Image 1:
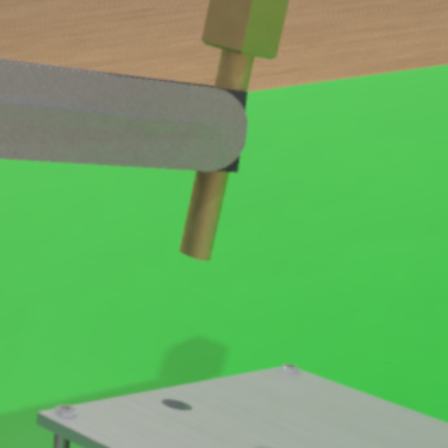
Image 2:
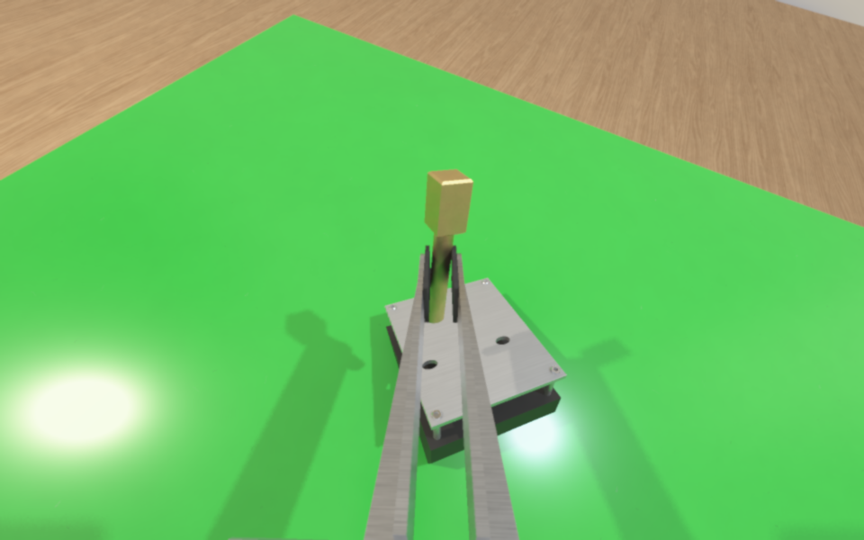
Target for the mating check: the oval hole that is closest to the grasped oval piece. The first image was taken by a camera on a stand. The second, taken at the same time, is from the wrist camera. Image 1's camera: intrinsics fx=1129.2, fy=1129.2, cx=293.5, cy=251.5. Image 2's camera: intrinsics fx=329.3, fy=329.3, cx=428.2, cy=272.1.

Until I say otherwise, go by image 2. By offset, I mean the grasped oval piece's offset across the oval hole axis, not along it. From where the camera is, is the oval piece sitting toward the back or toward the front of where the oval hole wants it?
front
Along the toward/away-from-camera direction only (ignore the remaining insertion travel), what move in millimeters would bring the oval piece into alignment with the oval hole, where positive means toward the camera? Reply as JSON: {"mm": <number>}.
{"mm": -2}
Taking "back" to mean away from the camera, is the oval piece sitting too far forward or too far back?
too far forward
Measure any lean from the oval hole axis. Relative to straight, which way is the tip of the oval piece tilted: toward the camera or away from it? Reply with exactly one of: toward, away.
toward
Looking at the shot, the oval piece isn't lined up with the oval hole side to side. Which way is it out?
Right
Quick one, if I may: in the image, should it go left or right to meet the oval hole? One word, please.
left
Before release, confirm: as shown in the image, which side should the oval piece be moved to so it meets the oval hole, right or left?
Left
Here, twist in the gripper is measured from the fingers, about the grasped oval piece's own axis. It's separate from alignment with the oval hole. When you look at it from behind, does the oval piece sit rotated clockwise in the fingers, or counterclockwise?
counterclockwise
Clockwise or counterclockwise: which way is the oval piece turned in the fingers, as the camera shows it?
counterclockwise
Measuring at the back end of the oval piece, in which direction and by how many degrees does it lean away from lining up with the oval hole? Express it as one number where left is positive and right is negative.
-5°
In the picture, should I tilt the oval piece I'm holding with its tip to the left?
No
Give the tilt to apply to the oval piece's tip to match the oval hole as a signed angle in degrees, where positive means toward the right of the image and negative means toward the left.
+5°
